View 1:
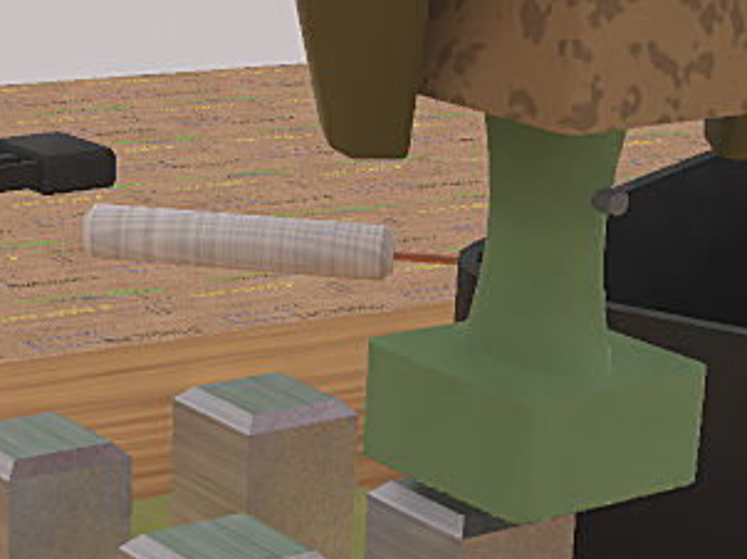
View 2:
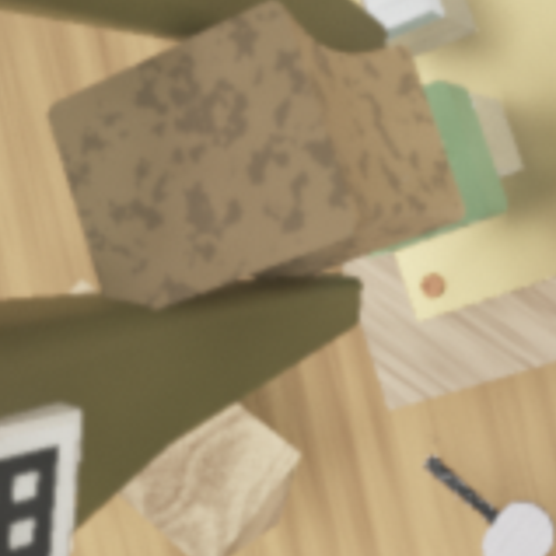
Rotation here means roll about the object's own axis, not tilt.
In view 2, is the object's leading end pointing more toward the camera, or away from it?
Away
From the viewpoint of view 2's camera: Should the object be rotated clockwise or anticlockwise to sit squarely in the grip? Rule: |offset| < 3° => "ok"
Clockwise
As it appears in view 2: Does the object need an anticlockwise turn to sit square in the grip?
No
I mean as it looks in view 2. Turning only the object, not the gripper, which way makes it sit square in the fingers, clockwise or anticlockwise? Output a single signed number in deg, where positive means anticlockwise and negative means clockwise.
-26
